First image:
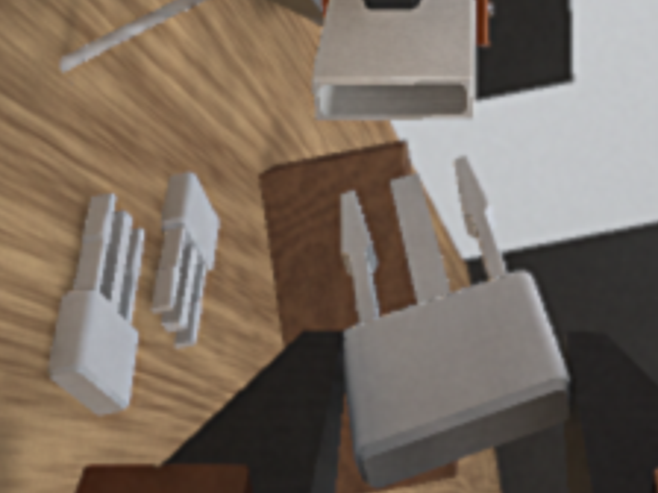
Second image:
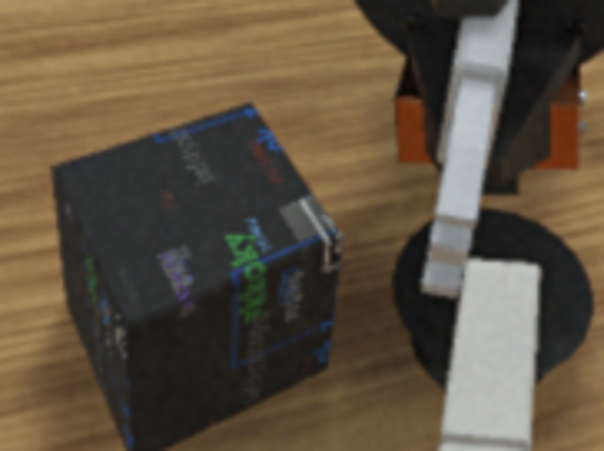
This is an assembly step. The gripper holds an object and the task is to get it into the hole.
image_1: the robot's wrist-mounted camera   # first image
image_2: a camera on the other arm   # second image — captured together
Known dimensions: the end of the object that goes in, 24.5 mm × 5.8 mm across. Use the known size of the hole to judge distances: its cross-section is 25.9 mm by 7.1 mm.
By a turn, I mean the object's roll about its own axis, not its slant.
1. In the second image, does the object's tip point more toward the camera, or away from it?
toward

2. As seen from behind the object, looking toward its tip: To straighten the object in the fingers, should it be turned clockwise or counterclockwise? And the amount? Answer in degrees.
10.9° clockwise

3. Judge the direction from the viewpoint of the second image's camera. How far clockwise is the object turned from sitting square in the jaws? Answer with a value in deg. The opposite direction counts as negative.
10.9
